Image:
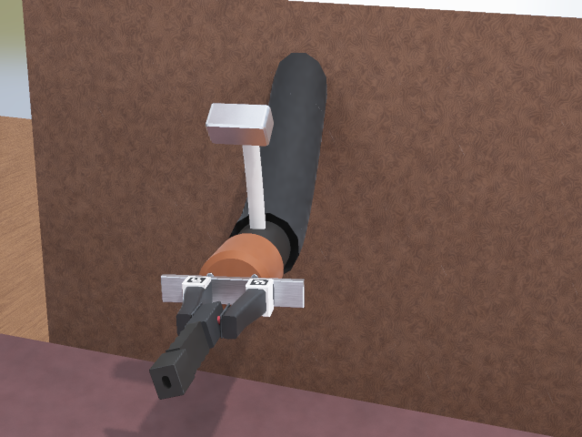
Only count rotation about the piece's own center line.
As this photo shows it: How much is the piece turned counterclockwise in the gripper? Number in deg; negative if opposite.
15
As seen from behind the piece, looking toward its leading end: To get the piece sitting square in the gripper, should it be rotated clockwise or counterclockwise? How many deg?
15° counterclockwise
